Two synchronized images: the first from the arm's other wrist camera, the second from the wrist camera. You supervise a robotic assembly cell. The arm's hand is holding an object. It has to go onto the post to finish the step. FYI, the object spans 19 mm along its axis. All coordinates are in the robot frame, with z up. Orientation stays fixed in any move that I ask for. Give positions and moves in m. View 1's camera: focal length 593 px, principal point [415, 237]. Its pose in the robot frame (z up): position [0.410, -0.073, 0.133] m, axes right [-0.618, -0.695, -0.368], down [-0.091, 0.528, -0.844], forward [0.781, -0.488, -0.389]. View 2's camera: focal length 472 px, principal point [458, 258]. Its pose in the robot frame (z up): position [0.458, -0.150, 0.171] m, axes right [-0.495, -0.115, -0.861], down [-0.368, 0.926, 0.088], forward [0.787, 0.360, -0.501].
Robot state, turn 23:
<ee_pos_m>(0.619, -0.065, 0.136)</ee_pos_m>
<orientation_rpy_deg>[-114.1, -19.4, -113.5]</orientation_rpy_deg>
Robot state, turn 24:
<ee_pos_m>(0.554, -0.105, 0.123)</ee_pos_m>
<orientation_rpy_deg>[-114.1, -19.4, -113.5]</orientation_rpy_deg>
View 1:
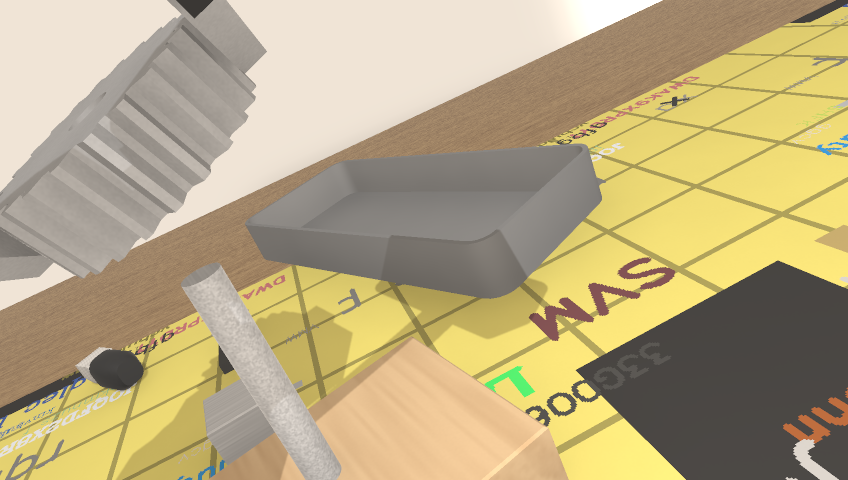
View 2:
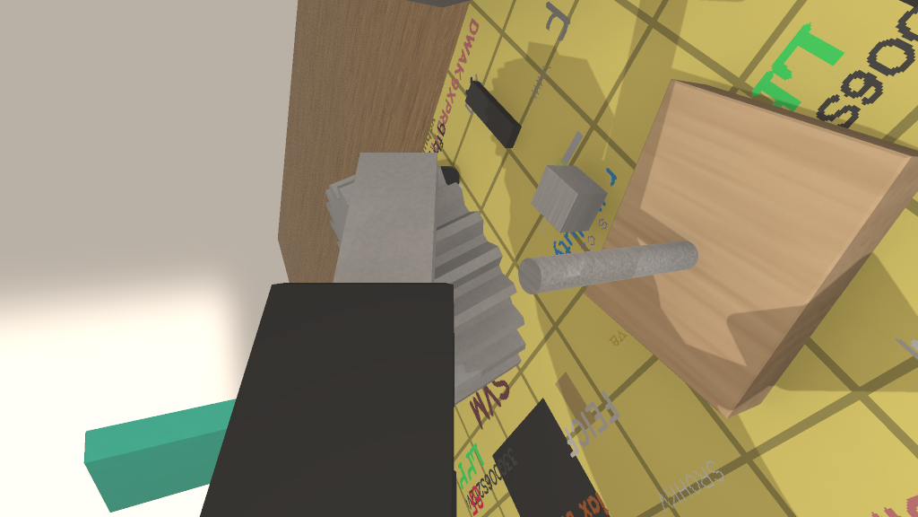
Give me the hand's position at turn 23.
(0.619, -0.065, 0.136)
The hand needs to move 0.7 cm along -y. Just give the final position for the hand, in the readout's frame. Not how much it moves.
(0.554, -0.112, 0.123)
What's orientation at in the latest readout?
[-114.1, -19.4, -113.5]
